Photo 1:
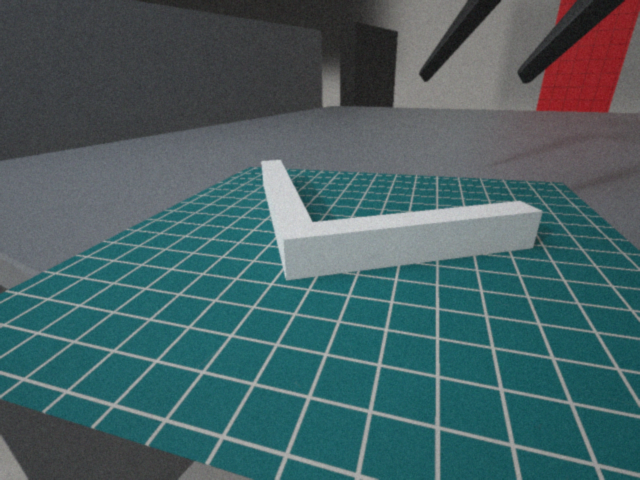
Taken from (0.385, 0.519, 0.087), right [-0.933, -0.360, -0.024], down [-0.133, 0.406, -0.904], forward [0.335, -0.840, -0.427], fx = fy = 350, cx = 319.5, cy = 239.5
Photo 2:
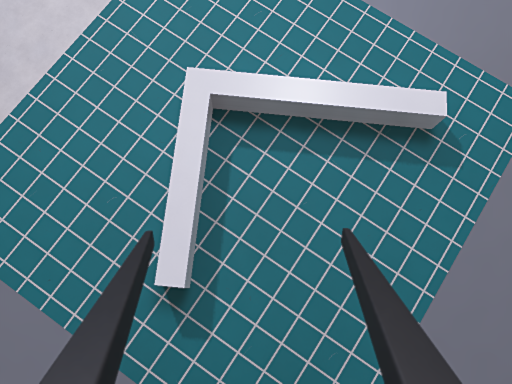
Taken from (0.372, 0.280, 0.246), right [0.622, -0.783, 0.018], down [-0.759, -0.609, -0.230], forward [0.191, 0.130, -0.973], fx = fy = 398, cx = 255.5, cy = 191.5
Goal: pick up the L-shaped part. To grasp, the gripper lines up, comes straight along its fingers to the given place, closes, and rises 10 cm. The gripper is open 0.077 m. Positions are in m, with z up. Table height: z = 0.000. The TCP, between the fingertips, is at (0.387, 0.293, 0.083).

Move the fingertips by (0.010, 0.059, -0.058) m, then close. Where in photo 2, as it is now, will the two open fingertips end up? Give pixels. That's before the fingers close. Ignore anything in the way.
(111, 171) and (245, 170)

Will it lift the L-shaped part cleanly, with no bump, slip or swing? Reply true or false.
false
